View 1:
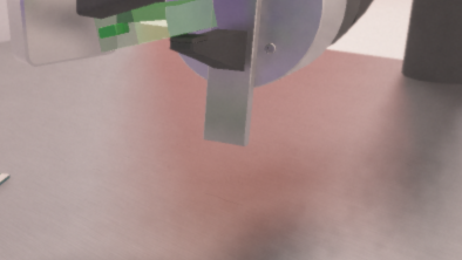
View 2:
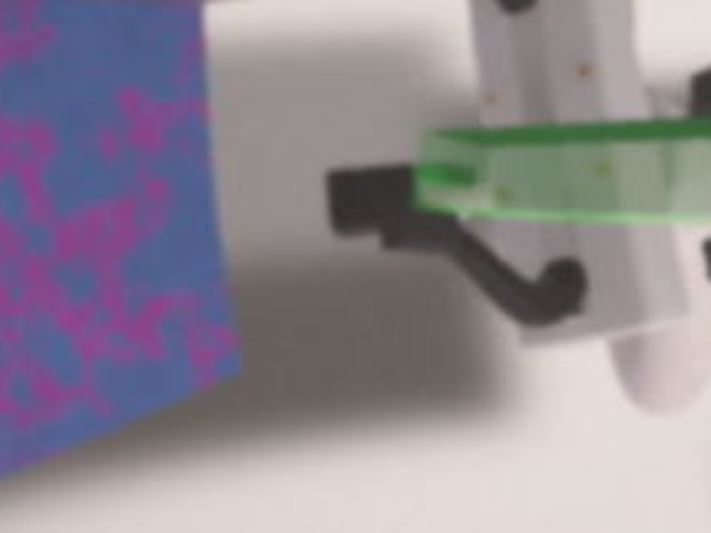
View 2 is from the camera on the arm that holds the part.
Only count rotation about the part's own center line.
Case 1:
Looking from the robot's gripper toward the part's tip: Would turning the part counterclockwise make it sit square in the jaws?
Yes
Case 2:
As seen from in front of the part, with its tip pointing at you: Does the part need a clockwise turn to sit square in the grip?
Yes
